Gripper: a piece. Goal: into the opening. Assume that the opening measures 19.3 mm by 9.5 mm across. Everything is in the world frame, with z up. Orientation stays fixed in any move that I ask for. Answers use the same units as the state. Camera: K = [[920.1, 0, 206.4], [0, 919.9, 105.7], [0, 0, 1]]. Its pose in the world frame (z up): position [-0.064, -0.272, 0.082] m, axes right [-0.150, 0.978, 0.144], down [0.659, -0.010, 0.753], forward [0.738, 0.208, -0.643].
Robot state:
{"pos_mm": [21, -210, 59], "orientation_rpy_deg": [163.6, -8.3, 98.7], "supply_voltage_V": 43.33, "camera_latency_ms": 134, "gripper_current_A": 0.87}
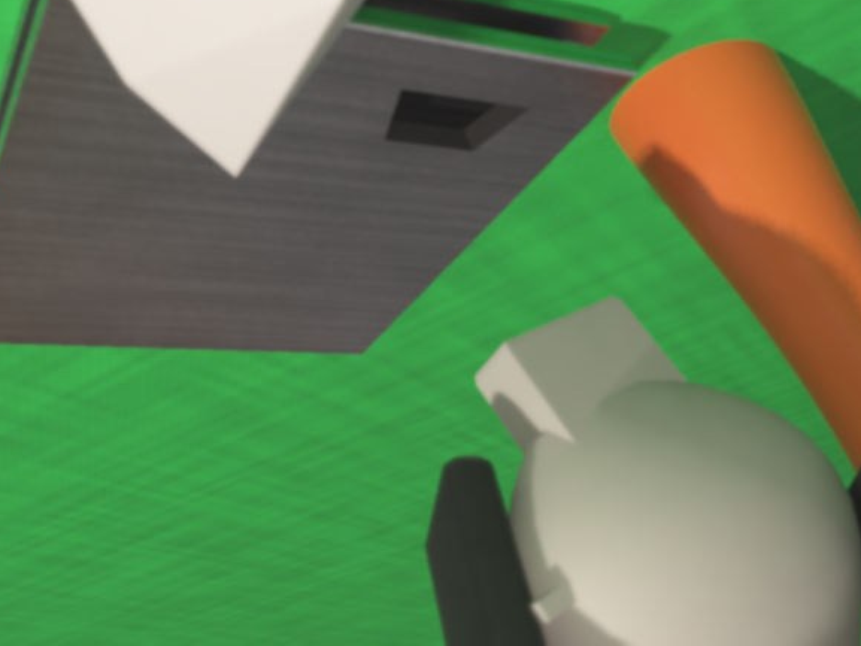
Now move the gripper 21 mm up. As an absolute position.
[21, -210, 80]
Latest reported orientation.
[163.6, -8.3, 98.7]
